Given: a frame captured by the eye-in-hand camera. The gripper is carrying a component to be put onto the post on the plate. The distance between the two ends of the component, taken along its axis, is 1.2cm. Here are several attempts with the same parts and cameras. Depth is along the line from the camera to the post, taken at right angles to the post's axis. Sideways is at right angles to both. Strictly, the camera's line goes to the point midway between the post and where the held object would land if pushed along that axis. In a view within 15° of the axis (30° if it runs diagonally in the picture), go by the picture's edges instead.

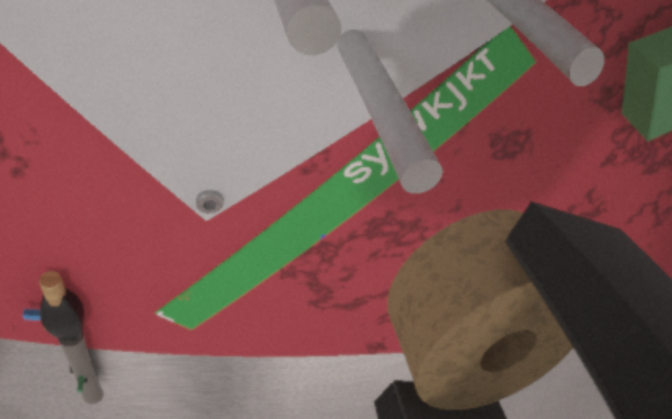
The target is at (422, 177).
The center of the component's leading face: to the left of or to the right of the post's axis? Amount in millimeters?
0 mm
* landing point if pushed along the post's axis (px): (422, 177)

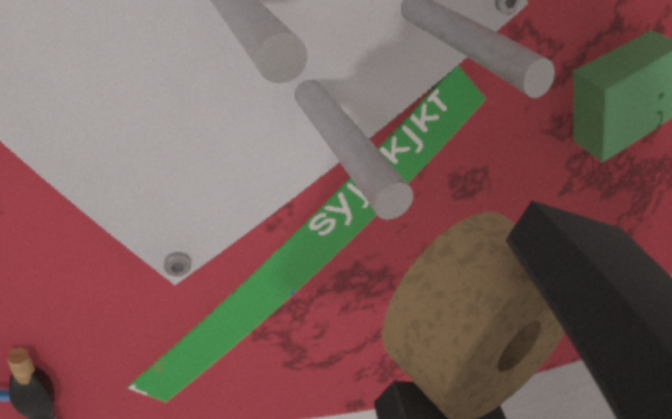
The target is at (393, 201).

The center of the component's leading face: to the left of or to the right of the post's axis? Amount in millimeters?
left, 1 mm
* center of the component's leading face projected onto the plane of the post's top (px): (386, 200)

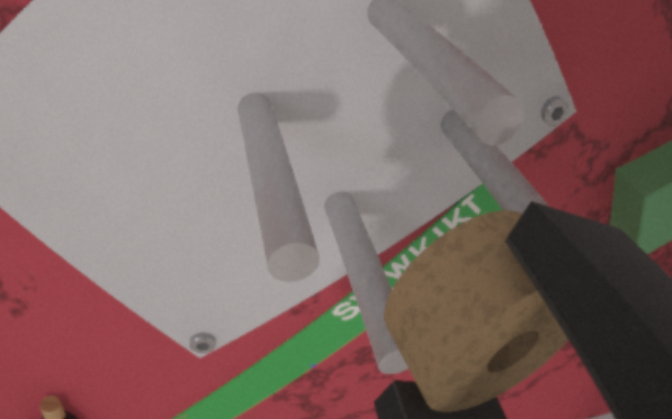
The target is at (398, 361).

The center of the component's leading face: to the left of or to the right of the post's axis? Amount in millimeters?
right, 13 mm
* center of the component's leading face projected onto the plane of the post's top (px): (444, 246)
